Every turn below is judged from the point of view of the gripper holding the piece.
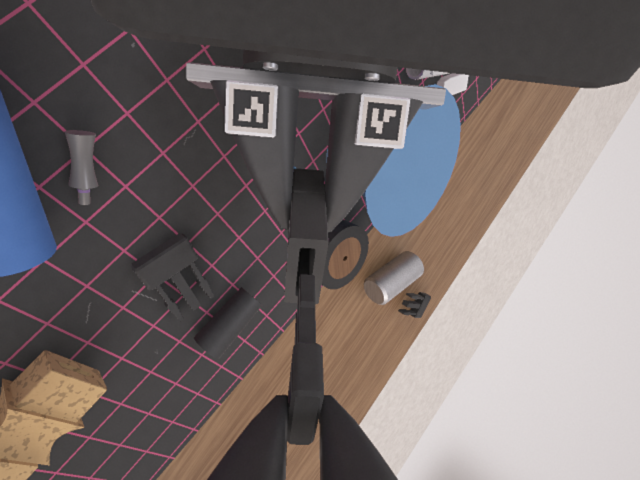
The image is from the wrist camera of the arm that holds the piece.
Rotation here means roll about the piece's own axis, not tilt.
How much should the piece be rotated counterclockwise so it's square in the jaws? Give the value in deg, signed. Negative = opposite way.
4
